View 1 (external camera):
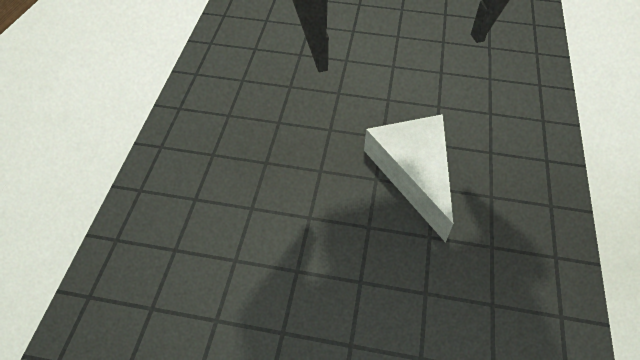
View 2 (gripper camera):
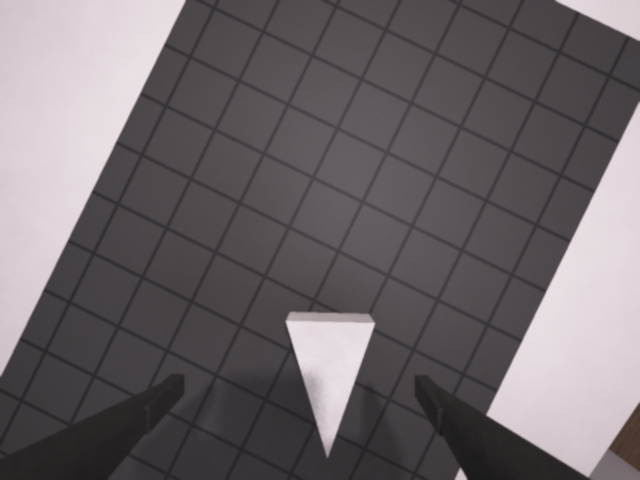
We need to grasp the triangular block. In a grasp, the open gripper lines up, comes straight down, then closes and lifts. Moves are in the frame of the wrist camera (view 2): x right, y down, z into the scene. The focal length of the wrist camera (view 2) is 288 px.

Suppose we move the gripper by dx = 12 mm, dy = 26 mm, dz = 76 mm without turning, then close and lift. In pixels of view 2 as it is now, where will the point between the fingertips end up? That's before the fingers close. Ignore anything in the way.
(324, 368)

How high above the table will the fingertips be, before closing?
25 mm

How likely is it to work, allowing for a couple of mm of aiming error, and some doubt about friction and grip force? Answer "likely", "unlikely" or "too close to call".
too close to call
